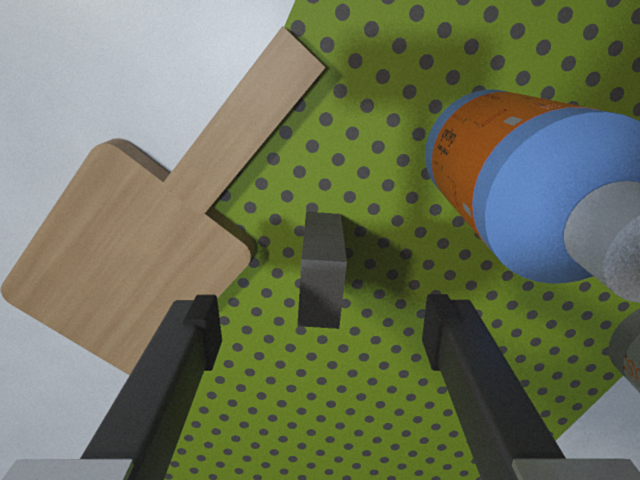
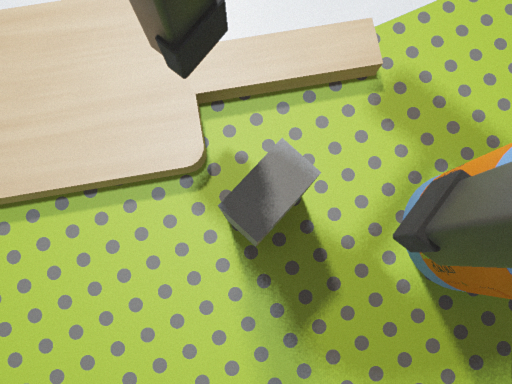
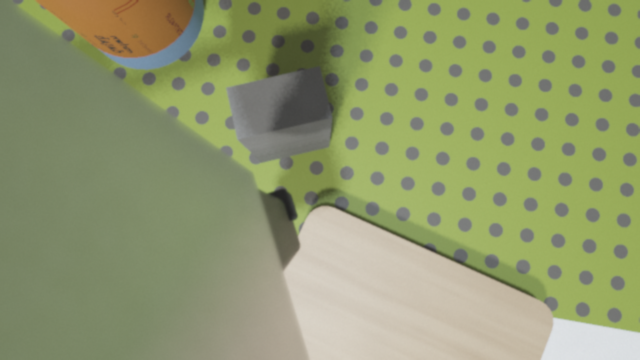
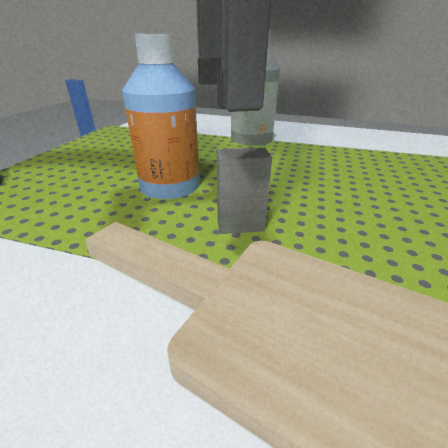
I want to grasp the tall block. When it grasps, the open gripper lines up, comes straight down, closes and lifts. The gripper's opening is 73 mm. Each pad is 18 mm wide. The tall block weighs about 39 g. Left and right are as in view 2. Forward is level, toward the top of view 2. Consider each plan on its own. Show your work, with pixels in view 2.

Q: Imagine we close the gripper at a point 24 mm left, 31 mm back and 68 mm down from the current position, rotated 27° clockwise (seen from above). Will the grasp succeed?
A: Open fingertips: [199, 171] and [268, 325]
Their height above the table: 32 mm
Way in: clear.
The fingers overlap it by 29 mm from their tips.
They only catch its edge, so the first finger pushes it aside.
Answer: No.

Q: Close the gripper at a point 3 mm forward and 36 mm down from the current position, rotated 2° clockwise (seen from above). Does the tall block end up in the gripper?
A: Open fingertips: [219, 92] and [372, 214]
Their height above the table: 64 mm
Way in: clear.
Between the pads: nothing. They close 3 mm short of it.
Answer: No.

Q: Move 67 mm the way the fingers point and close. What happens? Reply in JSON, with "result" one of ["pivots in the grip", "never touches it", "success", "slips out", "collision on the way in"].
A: Open fingertips: [223, 126] and [353, 226]
Their height above the table: 32 mm
Way in: clear.
The fingers overlap it by 28 mm from their tips.
Width at the pads: 20 mm
Once gripped, the pads press on it head-on.
Weight: about 39 g
Center of mass: [267, 200], 14 mm horizontally from the middle of where it's gripped
The pads can hold that.
Answer: {"result": "success"}

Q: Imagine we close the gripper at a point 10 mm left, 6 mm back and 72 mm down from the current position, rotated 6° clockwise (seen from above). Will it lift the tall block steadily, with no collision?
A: Open fingertips: [206, 135] and [322, 246]
Their height above the table: 27 mm
Way in: clear.
The fingers overlap it by 33 mm from their tips.
Width at the pads: 19 mm
Once gripped, the pads press on it head-on.
Weight: about 39 g
Center of mass: [267, 200], 3 mm horizontally from the middle of where it's gripped
The pads can hold that.
Answer: Yes

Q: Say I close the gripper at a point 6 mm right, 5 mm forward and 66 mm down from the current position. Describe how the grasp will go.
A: Open fingertips: [236, 115] and [367, 214]
Their height above the table: 33 mm
Way in: clear.
The fingers overlap it by 28 mm from their tips.
Width at the pads: 19 mm
Once gripped, the pads press on it head-on.
Weight: about 39 g
Center of mass: [267, 200], 17 mm horizontally from the middle of where it's gripped
The pads can hold that.
Answer: It's held firmly, and lifts cleanly.

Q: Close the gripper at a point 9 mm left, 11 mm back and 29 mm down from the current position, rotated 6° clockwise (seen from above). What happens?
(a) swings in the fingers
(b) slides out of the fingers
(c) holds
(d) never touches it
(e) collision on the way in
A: Open fingertips: [196, 116] and [347, 259]
Their height above the table: 71 mm
Way in: clear.
Between the pads: nothing. They close 10 mm short of it.
Answer: d

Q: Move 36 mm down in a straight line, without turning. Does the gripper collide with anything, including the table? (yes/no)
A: Path of the gripper's tip: [307, 129] to [294, 158]
Height above the table: 99 mm to 64 mm
Nothing is in the way.
Answer: no

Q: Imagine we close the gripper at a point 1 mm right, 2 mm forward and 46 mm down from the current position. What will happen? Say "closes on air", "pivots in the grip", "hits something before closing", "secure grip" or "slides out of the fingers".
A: Open fingertips: [222, 105] and [369, 216]
Their height above the table: 53 mm
Way in: clear.
The fingers overlap it by 7 mm from their tips.
Width at the pads: 20 mm
Once gripped, the pads press on it head-on.
Weight: about 39 g
Center of mass: [267, 200], 14 mm horizontally from the middle of where it's gripped
The pads can hold that.
Answer: secure grip
